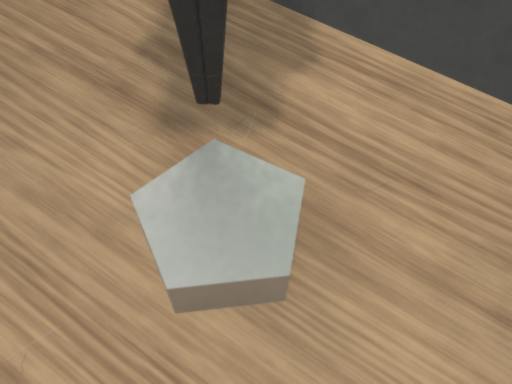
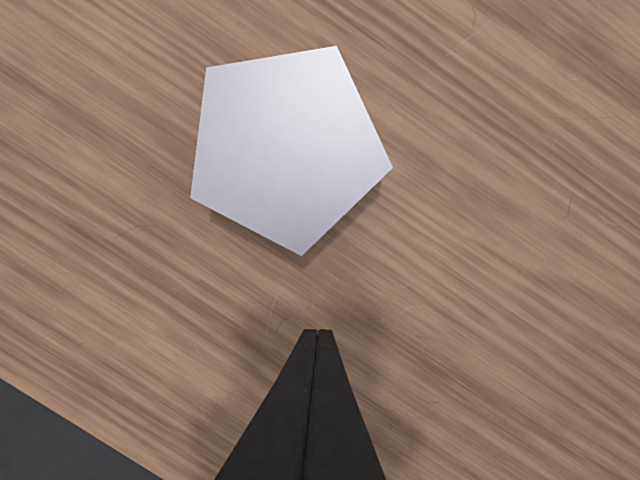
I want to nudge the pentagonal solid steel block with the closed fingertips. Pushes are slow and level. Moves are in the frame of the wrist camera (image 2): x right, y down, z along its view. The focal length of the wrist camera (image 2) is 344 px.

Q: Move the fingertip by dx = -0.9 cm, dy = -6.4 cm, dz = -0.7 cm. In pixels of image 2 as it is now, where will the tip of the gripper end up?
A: (296, 197)

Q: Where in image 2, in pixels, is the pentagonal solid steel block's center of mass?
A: (289, 153)

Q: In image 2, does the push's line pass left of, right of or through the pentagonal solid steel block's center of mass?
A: Through it

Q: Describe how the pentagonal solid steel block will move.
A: It slides along with almost no turn.
